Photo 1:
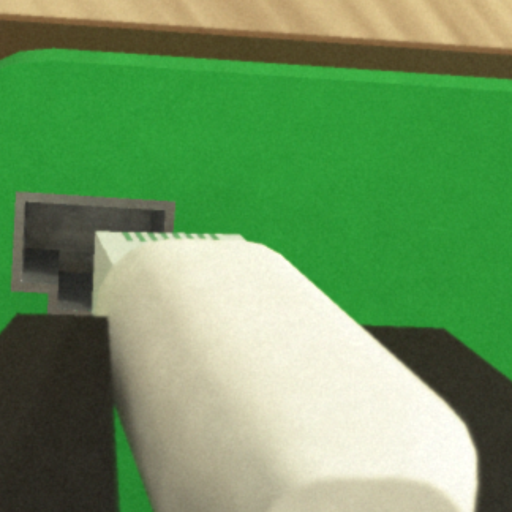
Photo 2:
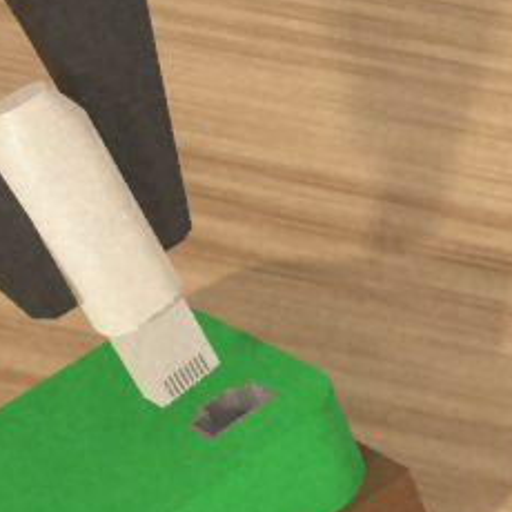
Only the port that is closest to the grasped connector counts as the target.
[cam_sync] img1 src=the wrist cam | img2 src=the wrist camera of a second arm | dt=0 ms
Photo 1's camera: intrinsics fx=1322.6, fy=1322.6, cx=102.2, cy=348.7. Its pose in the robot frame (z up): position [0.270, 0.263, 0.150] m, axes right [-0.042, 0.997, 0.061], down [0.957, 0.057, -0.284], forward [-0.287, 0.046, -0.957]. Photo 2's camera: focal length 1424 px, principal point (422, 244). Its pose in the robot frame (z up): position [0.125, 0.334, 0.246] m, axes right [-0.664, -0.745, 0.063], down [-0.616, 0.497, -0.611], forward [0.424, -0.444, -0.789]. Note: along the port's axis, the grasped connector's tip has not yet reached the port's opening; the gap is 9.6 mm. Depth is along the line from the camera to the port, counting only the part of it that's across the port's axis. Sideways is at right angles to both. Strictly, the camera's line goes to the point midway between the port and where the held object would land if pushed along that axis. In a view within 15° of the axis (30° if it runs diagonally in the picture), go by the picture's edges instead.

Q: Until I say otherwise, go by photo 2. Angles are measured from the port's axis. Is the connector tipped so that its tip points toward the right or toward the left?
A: Its tip points toward the right.
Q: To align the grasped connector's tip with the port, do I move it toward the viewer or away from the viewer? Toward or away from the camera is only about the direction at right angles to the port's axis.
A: away
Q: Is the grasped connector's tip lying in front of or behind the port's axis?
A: in front
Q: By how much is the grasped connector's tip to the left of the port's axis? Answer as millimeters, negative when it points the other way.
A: 5
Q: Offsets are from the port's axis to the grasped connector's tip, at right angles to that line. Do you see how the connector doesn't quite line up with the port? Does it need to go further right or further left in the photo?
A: It needs to go further right.
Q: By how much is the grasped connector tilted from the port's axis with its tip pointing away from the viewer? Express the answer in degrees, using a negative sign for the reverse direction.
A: 1
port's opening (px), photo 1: (92, 246)
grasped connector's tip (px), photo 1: (165, 272)
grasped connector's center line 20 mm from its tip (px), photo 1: (212, 342)
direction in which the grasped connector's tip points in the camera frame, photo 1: [-0.11, -0.28, 0.95]
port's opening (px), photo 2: (232, 409)
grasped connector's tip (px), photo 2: (182, 381)
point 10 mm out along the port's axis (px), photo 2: (209, 360)
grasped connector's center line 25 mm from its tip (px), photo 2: (109, 256)
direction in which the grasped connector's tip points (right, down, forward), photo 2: [0.37, 0.80, 0.47]
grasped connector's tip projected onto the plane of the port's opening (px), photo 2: (205, 428)
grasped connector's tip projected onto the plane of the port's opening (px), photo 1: (156, 248)
